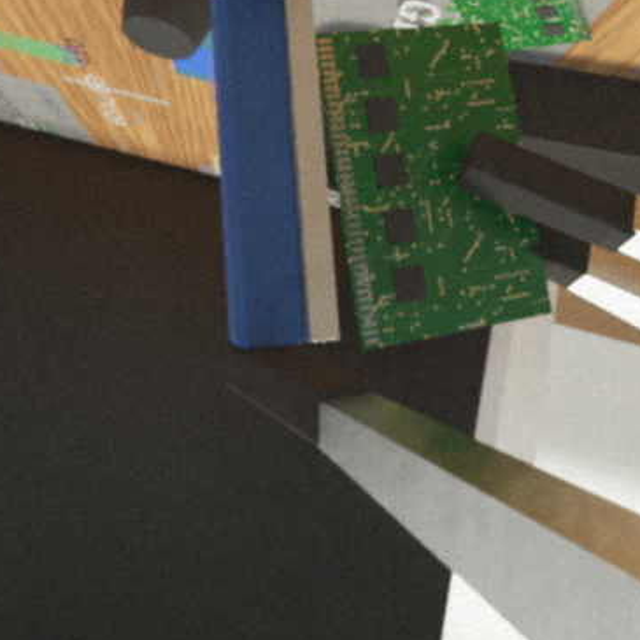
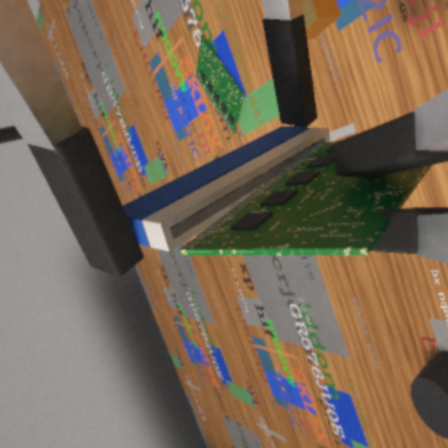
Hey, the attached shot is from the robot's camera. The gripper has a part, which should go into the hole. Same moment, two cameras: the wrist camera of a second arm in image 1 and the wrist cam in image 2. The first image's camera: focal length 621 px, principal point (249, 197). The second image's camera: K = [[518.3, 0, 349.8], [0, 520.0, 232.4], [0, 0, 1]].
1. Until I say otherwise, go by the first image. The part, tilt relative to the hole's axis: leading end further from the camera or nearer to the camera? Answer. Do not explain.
further

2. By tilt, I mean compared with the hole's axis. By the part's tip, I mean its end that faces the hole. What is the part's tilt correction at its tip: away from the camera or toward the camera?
The tip needs 6° toward the camera.

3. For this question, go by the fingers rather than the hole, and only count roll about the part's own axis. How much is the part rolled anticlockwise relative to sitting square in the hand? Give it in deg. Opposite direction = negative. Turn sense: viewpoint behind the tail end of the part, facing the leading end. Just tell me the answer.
27

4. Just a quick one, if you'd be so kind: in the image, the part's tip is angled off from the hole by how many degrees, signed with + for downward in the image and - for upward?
+6°

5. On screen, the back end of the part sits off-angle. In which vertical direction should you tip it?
Down

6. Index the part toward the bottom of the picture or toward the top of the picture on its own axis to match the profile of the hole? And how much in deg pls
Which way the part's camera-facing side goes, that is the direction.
up, 2°

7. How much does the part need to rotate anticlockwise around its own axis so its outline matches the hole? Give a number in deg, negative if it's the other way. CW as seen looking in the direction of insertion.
-2

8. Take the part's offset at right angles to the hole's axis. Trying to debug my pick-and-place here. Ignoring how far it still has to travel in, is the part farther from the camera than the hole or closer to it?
Closer

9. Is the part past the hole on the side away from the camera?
No
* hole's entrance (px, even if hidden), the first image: (317, 160)
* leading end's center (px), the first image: (338, 189)
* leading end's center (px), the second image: (261, 188)
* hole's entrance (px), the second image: (263, 178)
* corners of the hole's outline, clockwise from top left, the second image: (169, 227), (326, 135), (327, 144), (173, 239)
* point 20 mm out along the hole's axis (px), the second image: (314, 183)
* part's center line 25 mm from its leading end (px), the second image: (331, 183)
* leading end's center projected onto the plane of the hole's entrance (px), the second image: (248, 187)
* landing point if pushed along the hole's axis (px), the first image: (319, 189)

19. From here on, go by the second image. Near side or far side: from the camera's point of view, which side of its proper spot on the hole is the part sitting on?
Near side

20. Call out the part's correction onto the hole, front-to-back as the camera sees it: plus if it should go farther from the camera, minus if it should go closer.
+6.5 mm
